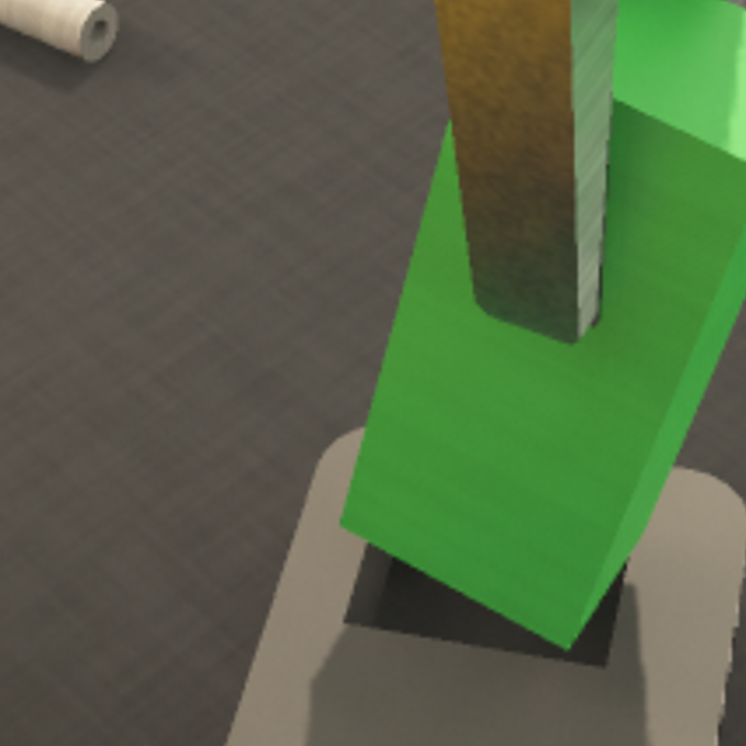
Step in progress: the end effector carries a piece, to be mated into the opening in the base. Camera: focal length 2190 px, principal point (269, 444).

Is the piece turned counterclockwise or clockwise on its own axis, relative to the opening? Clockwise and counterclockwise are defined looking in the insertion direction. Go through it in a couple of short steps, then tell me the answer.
Across its bottom, its midline runs from (382, 470) to (607, 589)
Matched to the opening, that would run from (371, 492) to (616, 566)
So it's rolled about 15° clockwise
So: Clockwise
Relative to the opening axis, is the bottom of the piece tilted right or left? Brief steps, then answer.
Bottom at (493, 529)
50 mm back along its center line: (625, 154)
If it were straight, that would be at (493, 165)
The difference has a component of 132.5 px right
At about 11.78 px/mm, that's 132.5 / 11.78 = 11.2 mm
Its rear end leans asin(11.2 / 50) = 13° that way, so its bottom points left
So: Left
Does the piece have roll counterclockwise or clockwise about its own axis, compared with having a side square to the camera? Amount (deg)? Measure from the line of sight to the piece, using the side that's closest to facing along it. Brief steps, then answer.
Across its bottom, its midline runs from (382, 470) to (607, 589)
Square to the camera, that would run from (373, 486) to (615, 572)
So it's rolled about 12° clockwise
So: Clockwise, 12°
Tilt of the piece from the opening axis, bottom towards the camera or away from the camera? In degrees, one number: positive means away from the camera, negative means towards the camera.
-3
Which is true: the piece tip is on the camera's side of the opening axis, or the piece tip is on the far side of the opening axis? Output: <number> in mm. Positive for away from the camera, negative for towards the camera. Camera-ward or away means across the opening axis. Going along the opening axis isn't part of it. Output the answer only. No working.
-1.0
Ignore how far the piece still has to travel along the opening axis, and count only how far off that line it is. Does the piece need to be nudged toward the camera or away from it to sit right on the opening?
Away from it
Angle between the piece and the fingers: 13°
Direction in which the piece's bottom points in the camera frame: [-0.15, 0.67, 0.72]
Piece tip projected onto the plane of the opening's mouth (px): (493, 575)
